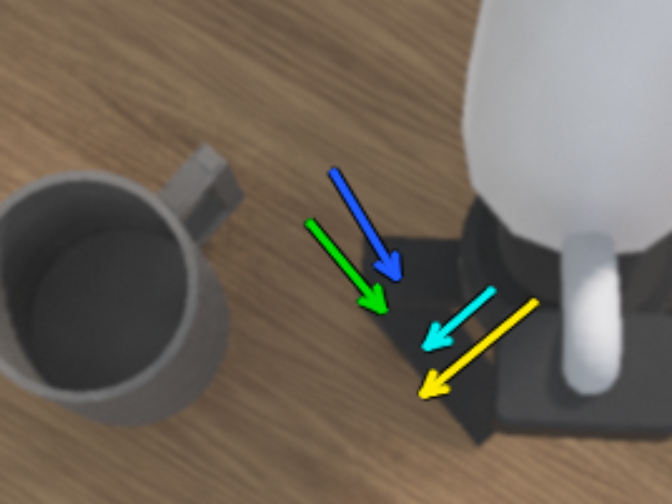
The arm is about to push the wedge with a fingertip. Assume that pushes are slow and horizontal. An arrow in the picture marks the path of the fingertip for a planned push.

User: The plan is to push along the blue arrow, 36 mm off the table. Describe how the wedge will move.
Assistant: It slides along with almost no turn.

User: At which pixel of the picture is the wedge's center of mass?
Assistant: (425, 333)

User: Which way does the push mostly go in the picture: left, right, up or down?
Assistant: down

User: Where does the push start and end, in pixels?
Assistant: From (333, 172) to (396, 277)
